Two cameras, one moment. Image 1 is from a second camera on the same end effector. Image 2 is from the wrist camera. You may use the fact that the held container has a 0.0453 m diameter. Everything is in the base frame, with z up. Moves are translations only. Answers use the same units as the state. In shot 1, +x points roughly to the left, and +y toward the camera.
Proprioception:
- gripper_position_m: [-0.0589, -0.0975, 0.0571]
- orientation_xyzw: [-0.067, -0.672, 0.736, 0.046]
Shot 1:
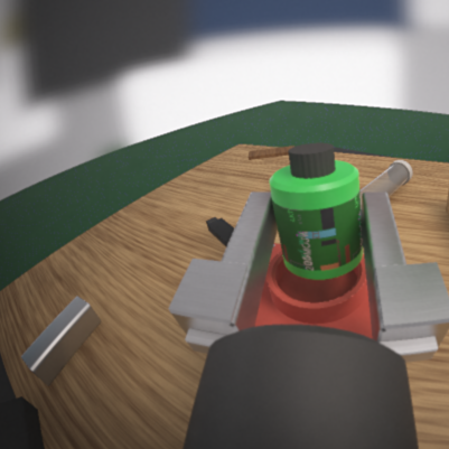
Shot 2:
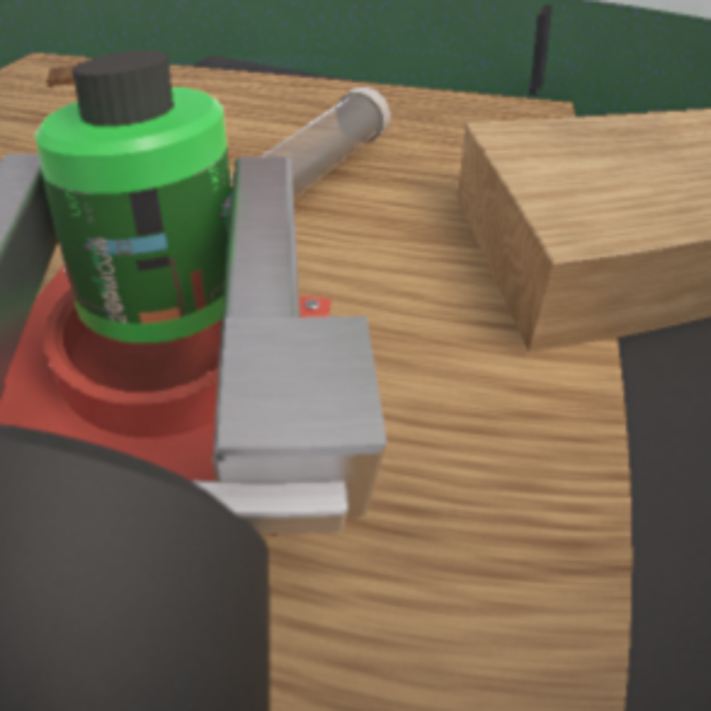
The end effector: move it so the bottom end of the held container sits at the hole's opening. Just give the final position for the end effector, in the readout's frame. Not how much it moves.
[-0.0542, -0.0996, 0.0464]
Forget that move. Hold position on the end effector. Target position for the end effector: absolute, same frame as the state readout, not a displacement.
[-0.0589, -0.0975, 0.0571]
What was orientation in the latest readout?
[-0.067, -0.672, 0.736, 0.046]
